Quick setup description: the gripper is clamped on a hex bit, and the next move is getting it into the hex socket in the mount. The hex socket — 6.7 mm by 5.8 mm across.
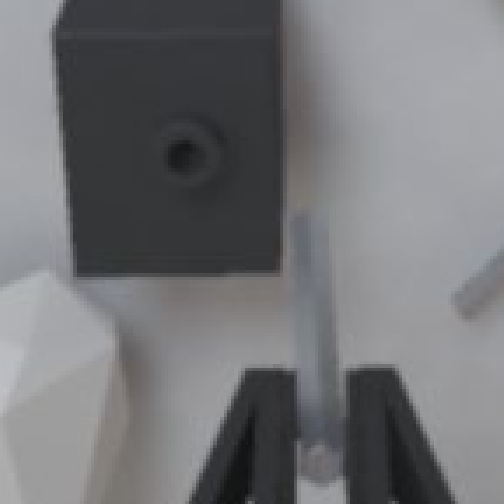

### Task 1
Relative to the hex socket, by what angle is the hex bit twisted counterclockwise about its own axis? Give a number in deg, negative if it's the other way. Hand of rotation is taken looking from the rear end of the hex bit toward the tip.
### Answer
-0.6

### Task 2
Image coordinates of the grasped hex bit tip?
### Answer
(309, 224)

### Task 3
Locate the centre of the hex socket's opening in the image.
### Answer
(185, 158)

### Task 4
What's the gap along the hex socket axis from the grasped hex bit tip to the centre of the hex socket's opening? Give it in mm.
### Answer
11.6 mm

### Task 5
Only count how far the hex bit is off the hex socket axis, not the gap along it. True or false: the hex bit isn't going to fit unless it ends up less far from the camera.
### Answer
True

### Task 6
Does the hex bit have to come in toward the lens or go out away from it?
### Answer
in

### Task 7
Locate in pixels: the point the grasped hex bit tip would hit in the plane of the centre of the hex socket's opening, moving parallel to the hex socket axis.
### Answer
(309, 173)

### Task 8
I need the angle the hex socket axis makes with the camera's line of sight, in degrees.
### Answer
35.7°

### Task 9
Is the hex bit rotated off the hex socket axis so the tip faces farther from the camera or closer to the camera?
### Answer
Farther

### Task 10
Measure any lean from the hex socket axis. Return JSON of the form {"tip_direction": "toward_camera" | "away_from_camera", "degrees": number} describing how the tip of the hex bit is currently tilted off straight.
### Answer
{"tip_direction": "away_from_camera", "degrees": 2.9}

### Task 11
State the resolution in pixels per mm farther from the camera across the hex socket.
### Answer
5.7

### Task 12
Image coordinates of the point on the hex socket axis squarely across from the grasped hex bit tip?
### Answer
(176, 207)

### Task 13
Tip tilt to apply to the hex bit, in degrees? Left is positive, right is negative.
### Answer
-2.1°

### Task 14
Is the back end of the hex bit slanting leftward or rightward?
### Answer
It slants rightward.

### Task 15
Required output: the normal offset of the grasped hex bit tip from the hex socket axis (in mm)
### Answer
18.7 mm
